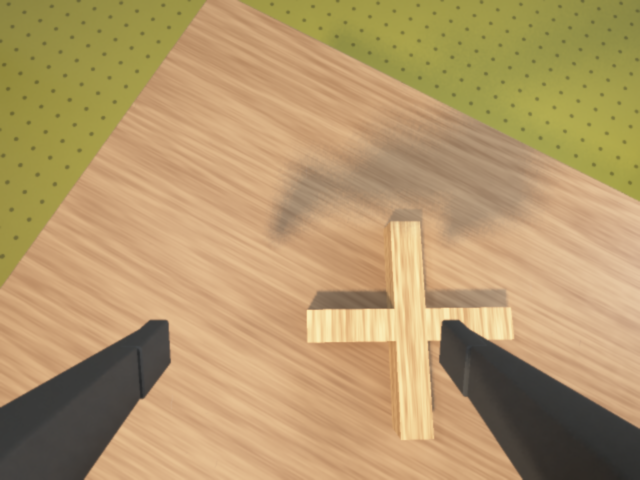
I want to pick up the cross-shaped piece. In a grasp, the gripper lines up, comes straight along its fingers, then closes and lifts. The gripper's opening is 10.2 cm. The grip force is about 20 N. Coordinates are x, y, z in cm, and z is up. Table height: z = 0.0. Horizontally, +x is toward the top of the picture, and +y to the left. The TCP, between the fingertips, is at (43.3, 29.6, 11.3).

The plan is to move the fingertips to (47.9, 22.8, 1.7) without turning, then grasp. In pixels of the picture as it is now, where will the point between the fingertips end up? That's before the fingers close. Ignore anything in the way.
(408, 257)

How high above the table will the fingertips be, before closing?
1.7 cm

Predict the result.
It's held firmly, and lifts cleanly.

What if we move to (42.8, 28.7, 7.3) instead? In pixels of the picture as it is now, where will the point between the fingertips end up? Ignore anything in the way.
(325, 345)

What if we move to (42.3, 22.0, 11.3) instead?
(507, 370)

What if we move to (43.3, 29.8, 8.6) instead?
(302, 336)

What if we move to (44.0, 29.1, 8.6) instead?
(316, 320)

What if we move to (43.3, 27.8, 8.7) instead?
(347, 336)

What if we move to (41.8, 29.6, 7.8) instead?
(306, 368)
